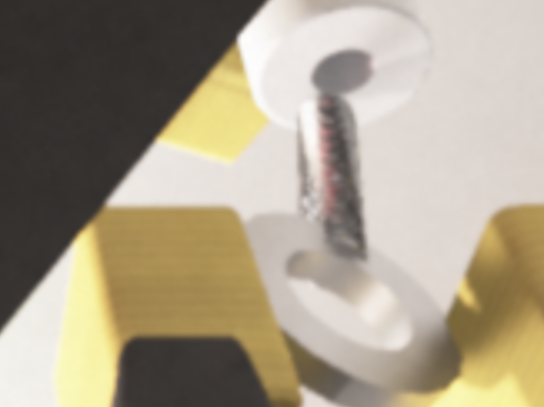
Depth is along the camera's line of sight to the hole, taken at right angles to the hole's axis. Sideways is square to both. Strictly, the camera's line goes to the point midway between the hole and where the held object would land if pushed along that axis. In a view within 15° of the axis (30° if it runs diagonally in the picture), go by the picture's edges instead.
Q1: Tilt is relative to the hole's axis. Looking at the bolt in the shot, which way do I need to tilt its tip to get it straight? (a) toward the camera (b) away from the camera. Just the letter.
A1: a

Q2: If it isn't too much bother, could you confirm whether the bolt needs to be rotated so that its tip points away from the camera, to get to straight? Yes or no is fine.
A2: No

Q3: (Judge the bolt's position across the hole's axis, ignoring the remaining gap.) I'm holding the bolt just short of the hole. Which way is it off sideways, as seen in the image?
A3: Left.

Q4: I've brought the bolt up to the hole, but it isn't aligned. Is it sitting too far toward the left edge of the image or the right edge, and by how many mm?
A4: The left edge, 2.5 mm

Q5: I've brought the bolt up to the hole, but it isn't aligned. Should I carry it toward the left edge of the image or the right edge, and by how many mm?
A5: The right edge, 2.5 mm

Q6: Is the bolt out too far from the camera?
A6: Yes

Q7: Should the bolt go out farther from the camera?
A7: No

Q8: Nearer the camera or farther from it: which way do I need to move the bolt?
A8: Nearer the camera.

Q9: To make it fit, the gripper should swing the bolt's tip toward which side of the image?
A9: Left

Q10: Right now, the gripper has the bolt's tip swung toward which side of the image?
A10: Right

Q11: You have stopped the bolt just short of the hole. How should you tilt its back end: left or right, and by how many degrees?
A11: Right, 6°
